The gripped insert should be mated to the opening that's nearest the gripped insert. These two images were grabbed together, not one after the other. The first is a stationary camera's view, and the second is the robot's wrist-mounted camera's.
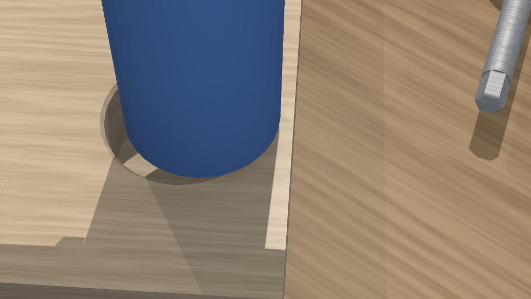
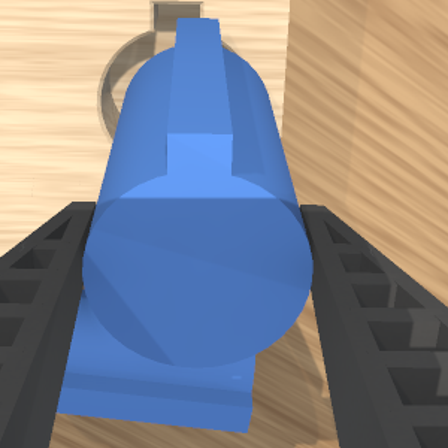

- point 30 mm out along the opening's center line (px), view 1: x=174, y=36
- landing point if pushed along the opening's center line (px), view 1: x=203, y=121
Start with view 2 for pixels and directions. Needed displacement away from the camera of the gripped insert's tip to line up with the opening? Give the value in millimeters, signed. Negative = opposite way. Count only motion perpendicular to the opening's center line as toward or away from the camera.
-1.4
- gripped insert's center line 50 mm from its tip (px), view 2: x=197, y=199
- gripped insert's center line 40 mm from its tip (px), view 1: x=194, y=2
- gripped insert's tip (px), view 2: x=196, y=117
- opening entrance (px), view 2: x=176, y=106
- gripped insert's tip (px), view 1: x=202, y=113
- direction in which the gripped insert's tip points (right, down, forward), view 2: [-0.02, -0.45, 0.89]
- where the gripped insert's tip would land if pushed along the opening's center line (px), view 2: x=196, y=112
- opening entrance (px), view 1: x=183, y=115
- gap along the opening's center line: 3.6 mm
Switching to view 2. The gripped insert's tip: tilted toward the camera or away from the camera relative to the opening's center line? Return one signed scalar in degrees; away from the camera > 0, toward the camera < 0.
0
